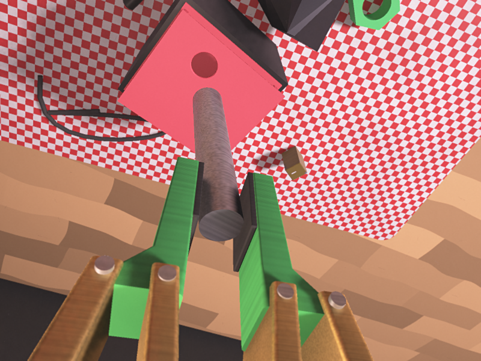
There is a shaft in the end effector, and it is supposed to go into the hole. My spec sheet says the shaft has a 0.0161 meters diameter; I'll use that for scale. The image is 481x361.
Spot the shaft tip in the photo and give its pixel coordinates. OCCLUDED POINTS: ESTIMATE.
(207, 101)

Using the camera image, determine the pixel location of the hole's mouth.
(204, 65)

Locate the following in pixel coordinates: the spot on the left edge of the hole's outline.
(191, 63)

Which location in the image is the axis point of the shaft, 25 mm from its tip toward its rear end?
(210, 124)

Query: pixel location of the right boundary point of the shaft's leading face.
(221, 102)

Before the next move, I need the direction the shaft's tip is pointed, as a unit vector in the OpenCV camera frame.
[-0.12, -0.63, 0.77]

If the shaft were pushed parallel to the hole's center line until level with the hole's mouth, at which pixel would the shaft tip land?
(211, 61)

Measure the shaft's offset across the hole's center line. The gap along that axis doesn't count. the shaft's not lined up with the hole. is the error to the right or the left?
to the right

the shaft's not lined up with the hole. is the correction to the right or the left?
to the left

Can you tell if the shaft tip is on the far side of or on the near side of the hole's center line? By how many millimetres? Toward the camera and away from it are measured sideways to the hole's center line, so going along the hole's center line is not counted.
4 mm to the near side

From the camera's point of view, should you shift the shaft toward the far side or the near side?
The far side

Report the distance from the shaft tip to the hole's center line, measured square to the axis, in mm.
6
